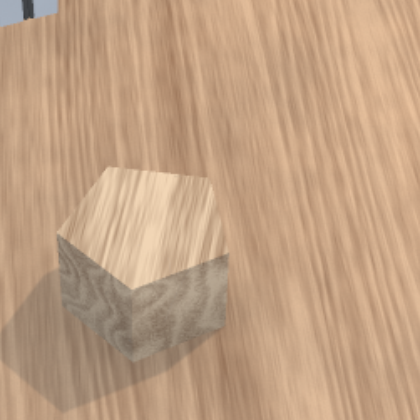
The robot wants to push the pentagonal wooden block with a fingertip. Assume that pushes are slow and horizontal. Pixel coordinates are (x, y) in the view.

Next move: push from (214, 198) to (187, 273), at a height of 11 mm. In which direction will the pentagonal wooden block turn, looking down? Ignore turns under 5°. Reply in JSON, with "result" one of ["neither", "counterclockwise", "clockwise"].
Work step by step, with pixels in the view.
In the view, it goes mostly down.
The center of mass is at (147, 260). Projected to the push's height, it's at (147, 277).
The push's line passes right of the center of mass.
Pushing down, right of the center of mass, turns it clockwise.
Answer: {"result": "clockwise"}
